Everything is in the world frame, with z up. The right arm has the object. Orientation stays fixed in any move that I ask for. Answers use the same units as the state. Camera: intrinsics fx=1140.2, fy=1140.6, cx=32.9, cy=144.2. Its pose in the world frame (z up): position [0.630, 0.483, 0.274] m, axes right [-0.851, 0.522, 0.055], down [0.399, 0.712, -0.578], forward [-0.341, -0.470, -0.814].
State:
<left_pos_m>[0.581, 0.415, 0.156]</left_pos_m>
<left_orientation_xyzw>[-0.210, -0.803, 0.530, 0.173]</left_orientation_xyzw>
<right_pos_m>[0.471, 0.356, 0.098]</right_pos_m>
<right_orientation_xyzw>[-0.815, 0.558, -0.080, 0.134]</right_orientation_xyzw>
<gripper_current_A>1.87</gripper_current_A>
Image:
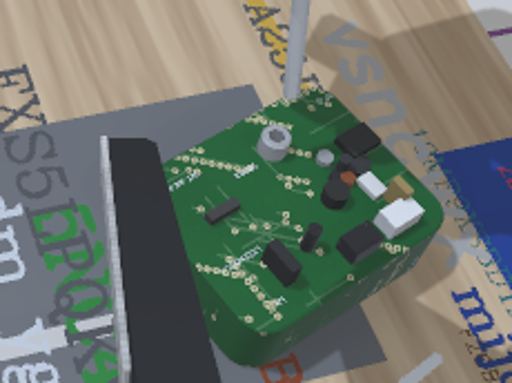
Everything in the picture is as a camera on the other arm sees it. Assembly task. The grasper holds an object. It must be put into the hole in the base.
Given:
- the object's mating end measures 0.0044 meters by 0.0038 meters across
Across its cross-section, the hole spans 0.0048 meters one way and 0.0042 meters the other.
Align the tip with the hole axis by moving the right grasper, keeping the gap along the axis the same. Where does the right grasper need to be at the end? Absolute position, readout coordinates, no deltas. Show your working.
Now at [0.471, 0.356, 0.098]
Move by [-0.001, 0.000, 0.000]
x: 0.471 - 0.001 = 0.470
y: 0.356 + 0.000 = 0.356
z: 0.098 + 0.000 = 0.098
=> [0.470, 0.356, 0.098]
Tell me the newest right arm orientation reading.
[-0.815, 0.558, -0.080, 0.134]
